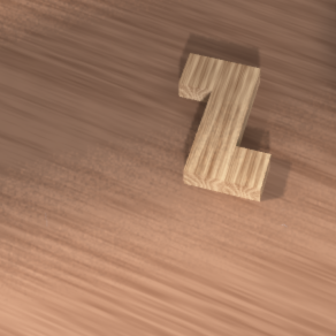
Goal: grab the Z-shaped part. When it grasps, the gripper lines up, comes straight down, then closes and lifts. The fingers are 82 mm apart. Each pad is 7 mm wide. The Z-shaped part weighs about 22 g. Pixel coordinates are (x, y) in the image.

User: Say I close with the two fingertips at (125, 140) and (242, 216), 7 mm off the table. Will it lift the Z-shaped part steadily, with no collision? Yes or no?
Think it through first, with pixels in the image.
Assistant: Way in: clear.
The fingers overlap it by 7 mm from their tips.
They meet a corner or a slope.
That's too steep for friction to hold.
Answer: No
